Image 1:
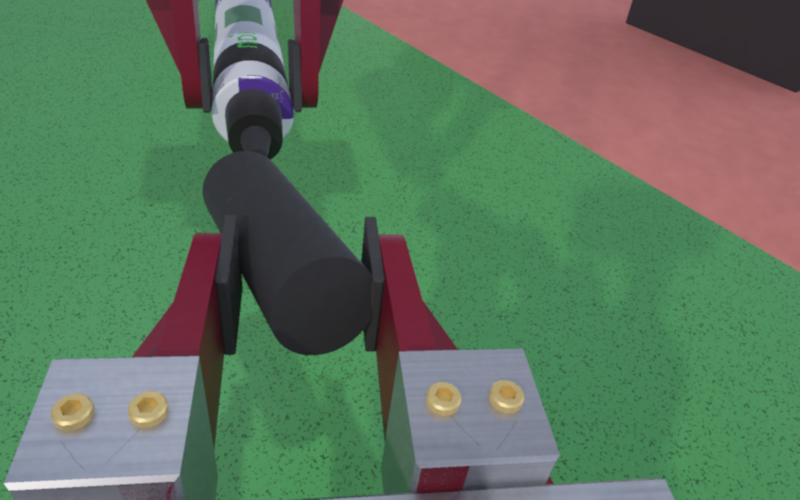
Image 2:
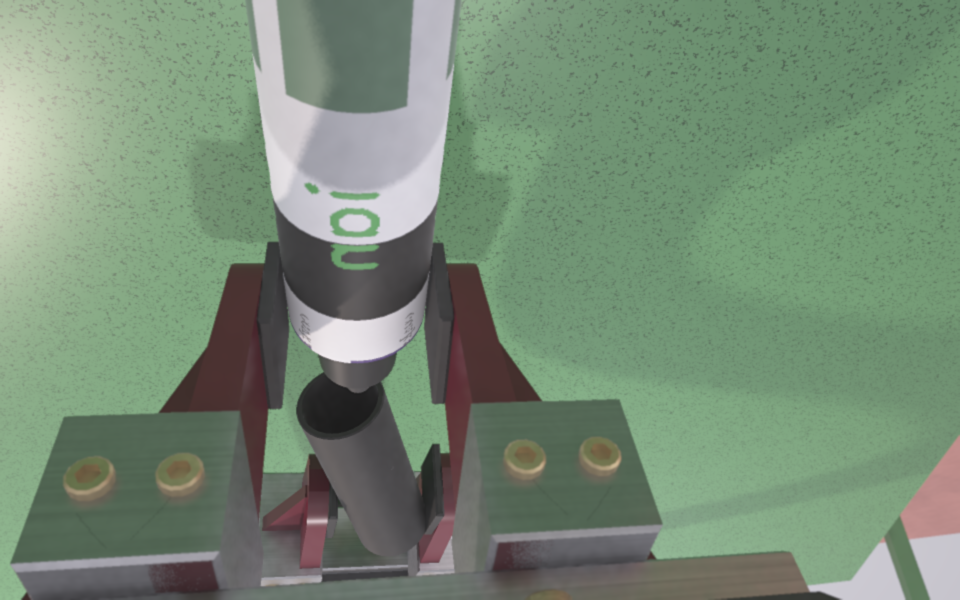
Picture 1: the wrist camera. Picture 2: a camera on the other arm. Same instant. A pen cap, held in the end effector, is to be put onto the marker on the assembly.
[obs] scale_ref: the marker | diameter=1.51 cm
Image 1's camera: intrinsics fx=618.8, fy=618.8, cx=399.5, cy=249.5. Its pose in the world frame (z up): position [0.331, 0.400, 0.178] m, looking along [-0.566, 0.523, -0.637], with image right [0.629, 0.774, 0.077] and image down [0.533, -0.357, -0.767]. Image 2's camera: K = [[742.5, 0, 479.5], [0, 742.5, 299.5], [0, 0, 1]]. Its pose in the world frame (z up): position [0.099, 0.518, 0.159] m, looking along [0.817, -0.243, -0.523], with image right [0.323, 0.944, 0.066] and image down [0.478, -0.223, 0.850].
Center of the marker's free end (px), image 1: (257, 157)
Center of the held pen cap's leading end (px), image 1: (243, 189)
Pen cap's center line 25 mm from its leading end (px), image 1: (274, 234)
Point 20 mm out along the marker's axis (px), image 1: (261, 201)
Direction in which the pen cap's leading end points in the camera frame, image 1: [-0.44, -0.43, 0.78]
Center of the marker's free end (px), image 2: (358, 382)
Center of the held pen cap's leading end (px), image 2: (339, 400)
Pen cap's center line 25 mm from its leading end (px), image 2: (367, 464)
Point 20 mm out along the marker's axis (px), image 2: (358, 429)
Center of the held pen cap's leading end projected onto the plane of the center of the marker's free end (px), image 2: (338, 372)
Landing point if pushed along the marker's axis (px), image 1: (242, 165)
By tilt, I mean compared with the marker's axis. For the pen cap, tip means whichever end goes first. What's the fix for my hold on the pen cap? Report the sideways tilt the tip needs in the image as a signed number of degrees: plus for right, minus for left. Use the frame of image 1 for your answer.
13°
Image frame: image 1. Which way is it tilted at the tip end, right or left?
left
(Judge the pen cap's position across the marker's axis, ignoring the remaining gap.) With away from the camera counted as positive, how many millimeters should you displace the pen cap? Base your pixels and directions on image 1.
-2.1 mm
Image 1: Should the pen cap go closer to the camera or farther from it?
Closer
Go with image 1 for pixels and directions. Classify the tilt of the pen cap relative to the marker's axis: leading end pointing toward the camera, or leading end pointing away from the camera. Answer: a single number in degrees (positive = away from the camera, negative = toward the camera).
8
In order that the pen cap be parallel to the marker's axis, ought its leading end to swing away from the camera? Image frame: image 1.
No
